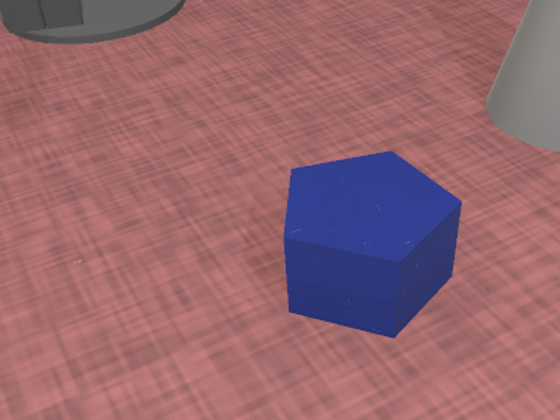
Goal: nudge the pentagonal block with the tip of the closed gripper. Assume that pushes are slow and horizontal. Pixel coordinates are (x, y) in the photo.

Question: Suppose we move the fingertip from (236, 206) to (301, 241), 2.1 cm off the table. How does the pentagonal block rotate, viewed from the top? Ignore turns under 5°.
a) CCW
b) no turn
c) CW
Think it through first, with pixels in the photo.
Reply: In the photo, it goes mostly right.
The center of mass is at (364, 240). Projected to the push's height, it's at (364, 221).
The push's line passes below the center of mass.
Pushing right, below the center of mass, turns it counterclockwise.
Answer: a
